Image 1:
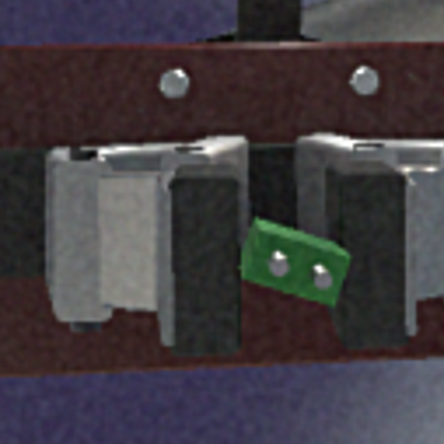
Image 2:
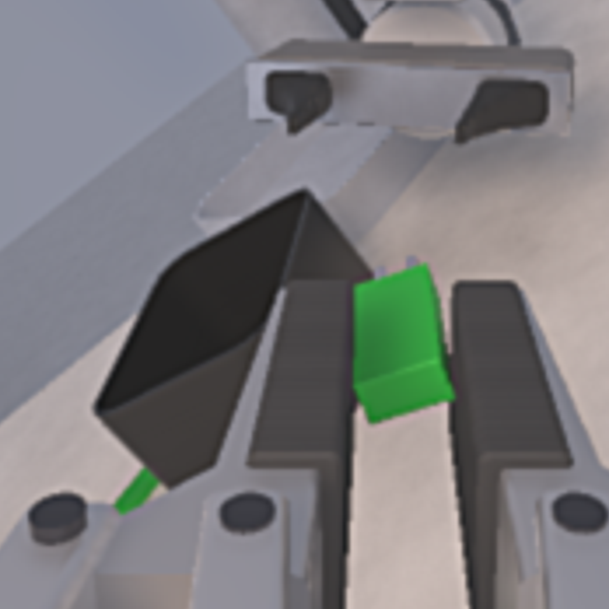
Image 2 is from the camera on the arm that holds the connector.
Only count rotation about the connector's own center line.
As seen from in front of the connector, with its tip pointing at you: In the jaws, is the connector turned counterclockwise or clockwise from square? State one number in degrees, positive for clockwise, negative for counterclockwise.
19
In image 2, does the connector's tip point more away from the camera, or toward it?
away
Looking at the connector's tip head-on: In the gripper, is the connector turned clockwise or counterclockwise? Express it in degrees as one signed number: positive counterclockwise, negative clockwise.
-19
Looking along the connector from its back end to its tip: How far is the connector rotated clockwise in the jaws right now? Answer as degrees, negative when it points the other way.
-19
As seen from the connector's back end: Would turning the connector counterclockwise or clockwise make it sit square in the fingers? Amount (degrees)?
19° clockwise
